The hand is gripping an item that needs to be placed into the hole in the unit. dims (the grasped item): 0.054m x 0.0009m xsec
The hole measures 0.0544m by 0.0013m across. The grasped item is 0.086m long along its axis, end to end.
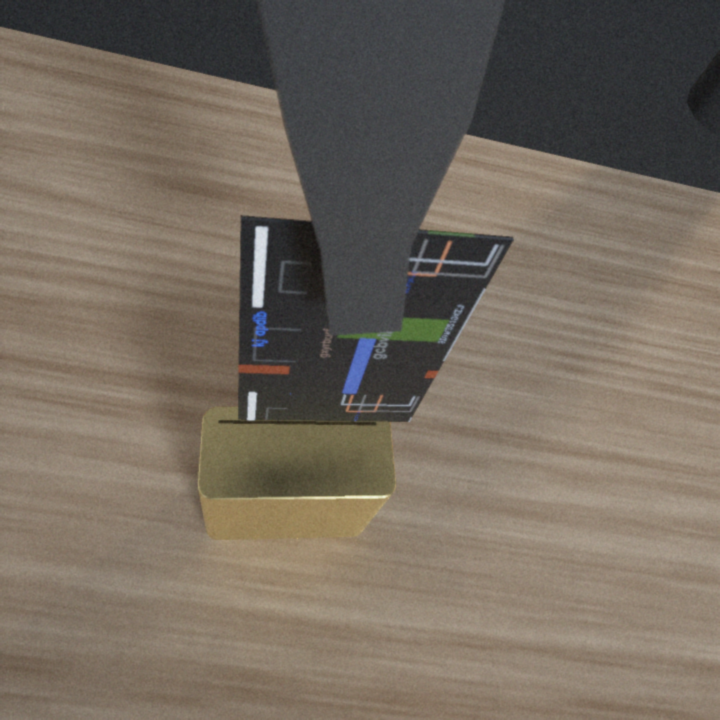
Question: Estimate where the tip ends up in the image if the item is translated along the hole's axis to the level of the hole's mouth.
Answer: (318, 442)
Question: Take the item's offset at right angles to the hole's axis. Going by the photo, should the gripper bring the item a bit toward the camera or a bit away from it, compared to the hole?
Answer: A bit away from the camera, 5.0 mm.
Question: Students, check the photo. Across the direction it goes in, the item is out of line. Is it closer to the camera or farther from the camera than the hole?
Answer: Closer
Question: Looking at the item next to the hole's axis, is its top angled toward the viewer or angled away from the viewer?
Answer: Away
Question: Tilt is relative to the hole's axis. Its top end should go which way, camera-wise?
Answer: Toward the camera.
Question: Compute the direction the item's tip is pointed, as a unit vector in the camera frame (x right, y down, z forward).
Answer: [-0.18, 0.52, 0.83]
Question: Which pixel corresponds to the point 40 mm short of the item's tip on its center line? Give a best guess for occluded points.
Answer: (346, 352)
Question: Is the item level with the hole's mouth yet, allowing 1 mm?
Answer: No
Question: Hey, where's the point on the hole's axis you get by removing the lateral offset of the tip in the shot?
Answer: (304, 398)
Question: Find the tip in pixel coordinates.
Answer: (325, 419)
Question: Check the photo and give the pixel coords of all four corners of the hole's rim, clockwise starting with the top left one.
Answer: (221, 419), (373, 422), (373, 425), (221, 423)
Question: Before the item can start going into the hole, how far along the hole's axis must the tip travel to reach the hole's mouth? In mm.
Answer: 19.7 mm
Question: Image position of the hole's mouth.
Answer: (299, 422)
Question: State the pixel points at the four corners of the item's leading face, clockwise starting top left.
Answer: (242, 417), (404, 419), (405, 422), (242, 420)
